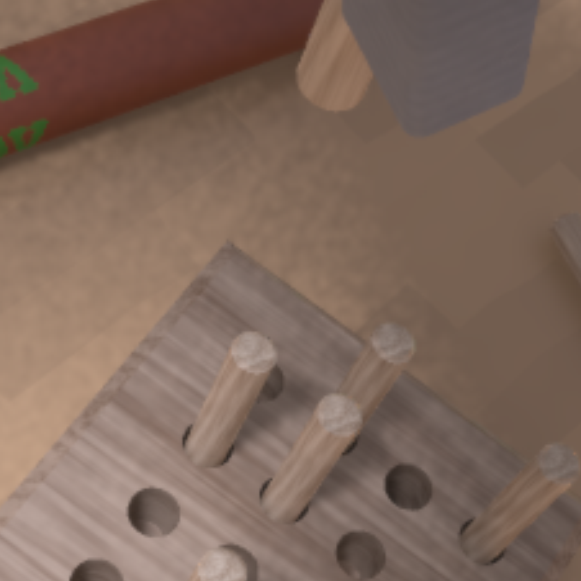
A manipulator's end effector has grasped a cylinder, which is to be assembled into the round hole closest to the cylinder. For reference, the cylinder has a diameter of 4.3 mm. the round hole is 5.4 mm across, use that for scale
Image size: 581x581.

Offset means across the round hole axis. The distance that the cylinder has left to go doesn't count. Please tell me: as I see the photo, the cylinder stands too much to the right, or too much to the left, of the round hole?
Too much to the left
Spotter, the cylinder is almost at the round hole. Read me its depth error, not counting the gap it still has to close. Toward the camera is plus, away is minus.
+1 mm
